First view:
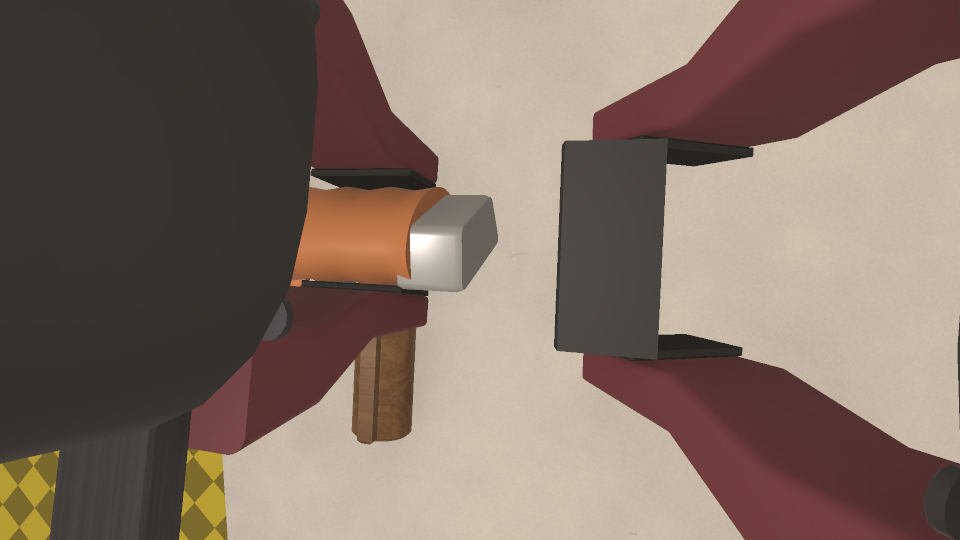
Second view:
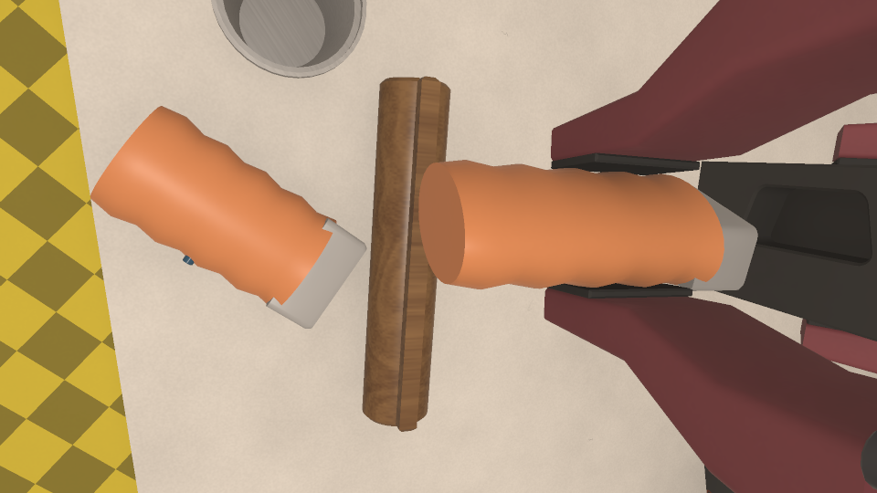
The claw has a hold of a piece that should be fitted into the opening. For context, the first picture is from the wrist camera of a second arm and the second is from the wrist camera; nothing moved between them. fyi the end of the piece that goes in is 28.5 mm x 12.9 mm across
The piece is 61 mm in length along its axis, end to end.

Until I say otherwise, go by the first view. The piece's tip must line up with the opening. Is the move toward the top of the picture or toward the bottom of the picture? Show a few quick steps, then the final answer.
Tip at (480, 238), opening at (575, 224)
Gap along the axis ≈ 20.6 mm
Pushed straight in, it lands at (577, 241)
Its miss has a component of 16.5 px toward the bottom of the picture
Scale that way ≈ 5.07 px/mm
Offset = 16.5 / 5.07 = 3.3 mm
So: up
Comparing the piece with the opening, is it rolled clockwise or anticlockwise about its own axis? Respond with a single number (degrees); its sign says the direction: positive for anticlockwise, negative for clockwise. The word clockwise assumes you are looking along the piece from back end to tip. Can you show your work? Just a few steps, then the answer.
Across its tip, its midline runs from (477, 210) to (482, 264)
Matched to the opening, that would run from (481, 209) to (479, 267)
So it's rolled about 22° clockwise
So: -22
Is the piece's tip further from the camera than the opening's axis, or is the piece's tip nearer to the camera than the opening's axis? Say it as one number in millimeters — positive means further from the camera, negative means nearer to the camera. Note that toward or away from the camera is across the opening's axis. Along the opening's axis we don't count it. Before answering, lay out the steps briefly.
The first view: tip at (480, 238), opening at (575, 224)
The second view: tip at (707, 229), opening at (800, 220)
Let g be the gap along the axis, d the offset away from the first view's camera, and s the offset downward in the first view
s ≈ 3.3 mm
In the first view it looks 19.8 mm out along the axis: 0.99 g - 0.13 d = 19.8
In the second view it looks 16.3 mm out along the axis: 0.59 g + 0.8 d + 0.09 s = 16.3
Solving: g = 20.6 mm, d = 4.8 mm
So: 4.8
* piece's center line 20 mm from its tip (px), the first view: (394, 235)
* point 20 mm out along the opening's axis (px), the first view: (476, 222)
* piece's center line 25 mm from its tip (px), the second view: (610, 226)
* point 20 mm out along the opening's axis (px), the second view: (730, 217)
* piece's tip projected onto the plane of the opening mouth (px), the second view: (777, 231)
